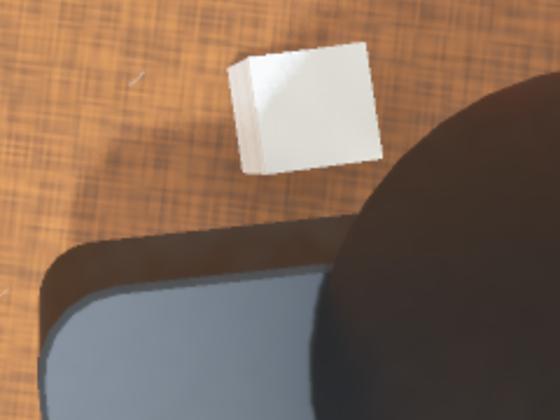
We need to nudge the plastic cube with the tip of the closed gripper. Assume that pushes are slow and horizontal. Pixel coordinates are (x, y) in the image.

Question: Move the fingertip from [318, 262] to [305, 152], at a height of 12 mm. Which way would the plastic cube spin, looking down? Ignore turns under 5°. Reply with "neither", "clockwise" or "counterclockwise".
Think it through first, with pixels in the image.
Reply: In the image, it goes mostly up.
The center of mass is at [300, 110].
The push's line passes through the center of mass.
Pushing up, through the center of mass, slides it with almost no turn.
Answer: neither
